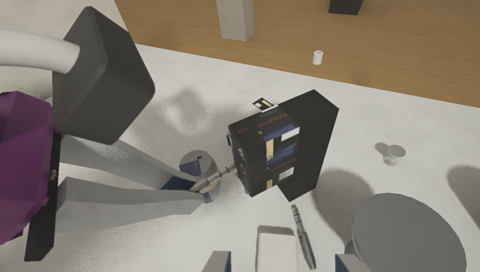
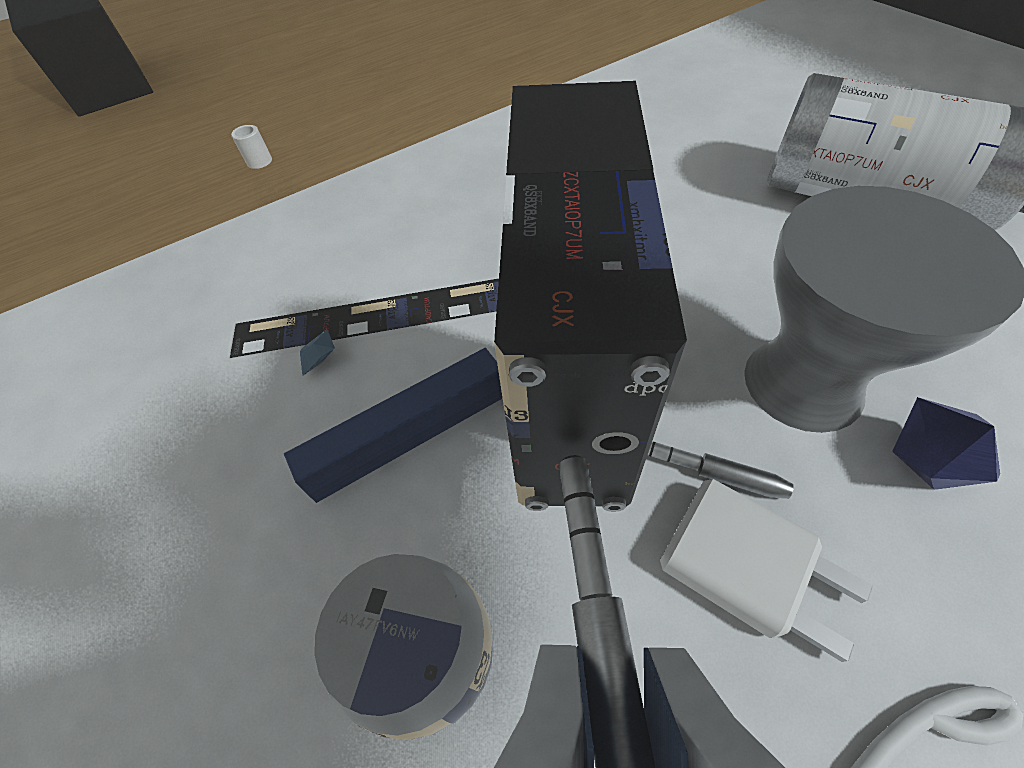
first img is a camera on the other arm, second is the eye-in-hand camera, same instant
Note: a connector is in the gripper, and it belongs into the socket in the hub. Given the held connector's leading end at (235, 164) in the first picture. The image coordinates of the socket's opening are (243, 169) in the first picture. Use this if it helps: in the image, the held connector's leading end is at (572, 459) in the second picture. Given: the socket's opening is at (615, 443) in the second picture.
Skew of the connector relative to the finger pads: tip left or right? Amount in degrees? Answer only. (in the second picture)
Left, 7°

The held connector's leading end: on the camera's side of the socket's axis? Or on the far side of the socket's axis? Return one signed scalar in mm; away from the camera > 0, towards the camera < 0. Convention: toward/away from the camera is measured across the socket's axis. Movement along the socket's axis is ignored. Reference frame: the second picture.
+2

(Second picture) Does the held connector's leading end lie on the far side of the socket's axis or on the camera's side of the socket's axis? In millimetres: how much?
Far side, 2 mm

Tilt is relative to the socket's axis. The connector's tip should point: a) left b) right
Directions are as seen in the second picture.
b

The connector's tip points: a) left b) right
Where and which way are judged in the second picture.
a

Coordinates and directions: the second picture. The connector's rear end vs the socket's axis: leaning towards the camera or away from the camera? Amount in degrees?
Away, 1°

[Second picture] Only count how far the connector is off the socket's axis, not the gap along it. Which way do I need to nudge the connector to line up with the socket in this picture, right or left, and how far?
Right, 10 mm

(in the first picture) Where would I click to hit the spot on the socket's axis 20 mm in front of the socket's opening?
(222, 179)

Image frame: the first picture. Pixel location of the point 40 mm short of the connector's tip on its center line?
(196, 188)

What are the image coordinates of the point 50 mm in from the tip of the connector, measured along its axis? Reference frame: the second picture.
(618, 728)

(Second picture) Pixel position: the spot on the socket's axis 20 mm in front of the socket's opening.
(622, 533)

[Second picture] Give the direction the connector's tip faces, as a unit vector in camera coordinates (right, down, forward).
[-0.10, -0.83, 0.55]

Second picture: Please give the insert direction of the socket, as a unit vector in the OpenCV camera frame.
[0.03, -0.83, 0.56]

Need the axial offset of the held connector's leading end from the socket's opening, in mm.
3 mm

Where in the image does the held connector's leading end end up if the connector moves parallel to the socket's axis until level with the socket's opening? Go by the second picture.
(571, 448)

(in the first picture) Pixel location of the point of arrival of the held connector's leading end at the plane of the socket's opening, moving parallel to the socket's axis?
(238, 163)
